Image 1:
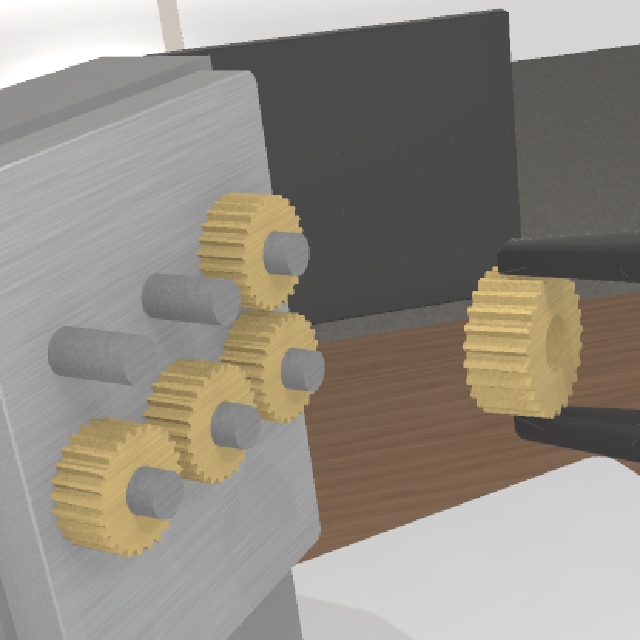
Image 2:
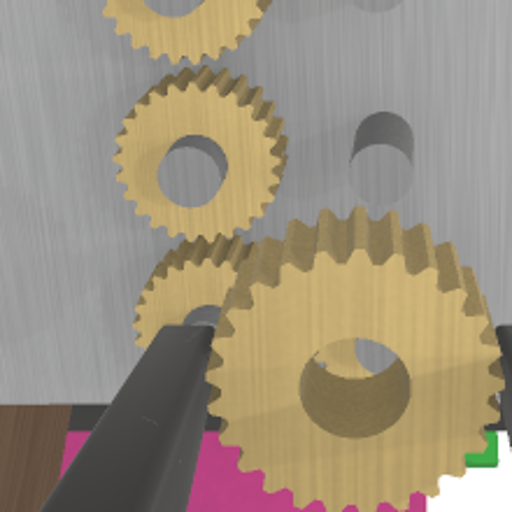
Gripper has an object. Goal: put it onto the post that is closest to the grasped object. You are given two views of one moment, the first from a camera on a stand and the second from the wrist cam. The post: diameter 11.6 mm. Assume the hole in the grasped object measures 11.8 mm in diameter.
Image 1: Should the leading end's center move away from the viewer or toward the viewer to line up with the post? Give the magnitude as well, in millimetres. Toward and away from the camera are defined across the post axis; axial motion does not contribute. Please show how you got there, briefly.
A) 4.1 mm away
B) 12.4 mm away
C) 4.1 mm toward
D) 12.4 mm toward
Image 1: leading end at [494, 339], post at [227, 302]
Image 2: leading end at [355, 333], post at [380, 175]
Let g be the gap along the axis, d the offset away from image 1's camera, and s the offset downward in image 1
s ≈ 2.4 mm
In image 1 it looks 57.6 mm out along the axis: 0.83 g + 0.56 d = 57.6
In image 2 it looks 18.7 mm out along the axis: 0.32 g + 0.9 d - 0.3 s = 18.7
Solving: g = 72.1 mm, d = -4.1 mm
Answer: A
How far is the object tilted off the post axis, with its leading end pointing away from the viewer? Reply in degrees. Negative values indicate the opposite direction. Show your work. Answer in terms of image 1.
If it were straight, the object would be seen about 69° from end-on
It's seen about 66° from end-on
Its tail end leans 69 - 66 = 3° toward the viewer, so its leading end points away from the viewer
Answer: 3
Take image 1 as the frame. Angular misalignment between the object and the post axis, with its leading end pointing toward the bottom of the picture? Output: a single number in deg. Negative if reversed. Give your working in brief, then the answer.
Leading end at [494, 339]
10 mm back along its center line: [538, 342]
If it were straight, that would be at [538, 344]
The difference has a component of 1.7 px toward the top of the picture
At about 4.74 px/mm, that's 1.7 / 4.74 = 0.4 mm
Its tail end leans asin(0.4 / 10) = 2° that way, so its leading end points toward the bottom of the picture
Answer: 2
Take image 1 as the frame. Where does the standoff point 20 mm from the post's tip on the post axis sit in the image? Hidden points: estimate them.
[297, 309]
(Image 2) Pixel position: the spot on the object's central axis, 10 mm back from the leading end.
[355, 371]
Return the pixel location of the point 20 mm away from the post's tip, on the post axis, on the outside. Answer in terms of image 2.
[376, 213]
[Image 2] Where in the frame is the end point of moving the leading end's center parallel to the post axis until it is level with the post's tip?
[377, 151]
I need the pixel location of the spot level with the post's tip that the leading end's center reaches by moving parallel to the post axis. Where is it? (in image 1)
[217, 311]
